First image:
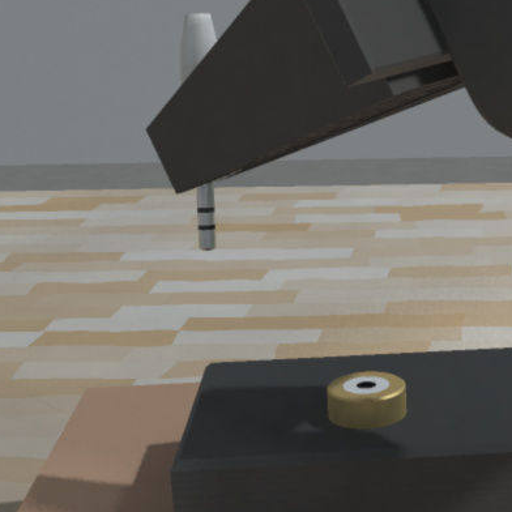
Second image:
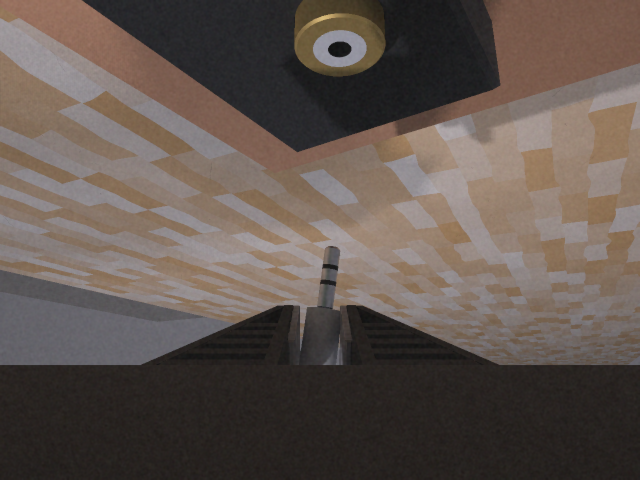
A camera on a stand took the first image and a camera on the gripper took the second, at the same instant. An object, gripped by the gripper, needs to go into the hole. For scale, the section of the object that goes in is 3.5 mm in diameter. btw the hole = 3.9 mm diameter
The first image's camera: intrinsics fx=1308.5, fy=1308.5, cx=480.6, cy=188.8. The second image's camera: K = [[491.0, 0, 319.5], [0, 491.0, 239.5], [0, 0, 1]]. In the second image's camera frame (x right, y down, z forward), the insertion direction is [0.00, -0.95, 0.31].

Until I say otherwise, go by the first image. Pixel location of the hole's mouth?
[366, 385]
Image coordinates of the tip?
[207, 249]
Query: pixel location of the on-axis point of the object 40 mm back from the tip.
[199, 51]
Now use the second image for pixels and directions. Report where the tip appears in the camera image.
[332, 247]
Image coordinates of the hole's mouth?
[339, 49]
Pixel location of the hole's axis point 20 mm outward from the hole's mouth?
[341, 157]
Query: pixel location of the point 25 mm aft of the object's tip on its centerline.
[317, 361]
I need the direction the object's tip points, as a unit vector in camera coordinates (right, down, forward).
[0.13, -0.96, 0.24]
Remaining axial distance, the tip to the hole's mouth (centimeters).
2.28 cm
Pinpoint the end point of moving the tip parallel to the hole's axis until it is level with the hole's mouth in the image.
[332, 155]
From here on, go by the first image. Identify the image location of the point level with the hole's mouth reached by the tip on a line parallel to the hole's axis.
[215, 356]
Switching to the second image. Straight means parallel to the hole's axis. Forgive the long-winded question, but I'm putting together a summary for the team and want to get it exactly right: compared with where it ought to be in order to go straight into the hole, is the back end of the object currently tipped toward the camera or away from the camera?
Away
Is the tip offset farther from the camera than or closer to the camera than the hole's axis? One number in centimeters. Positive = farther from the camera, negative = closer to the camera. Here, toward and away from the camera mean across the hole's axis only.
3.71
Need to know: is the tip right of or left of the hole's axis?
Left
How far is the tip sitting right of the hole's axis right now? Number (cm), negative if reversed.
-0.17
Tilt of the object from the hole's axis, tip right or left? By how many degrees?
Right, 8 degrees
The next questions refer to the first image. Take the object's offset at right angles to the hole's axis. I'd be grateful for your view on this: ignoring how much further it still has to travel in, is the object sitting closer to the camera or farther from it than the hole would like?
farther
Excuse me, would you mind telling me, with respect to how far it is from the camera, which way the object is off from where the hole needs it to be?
Too far from the camera
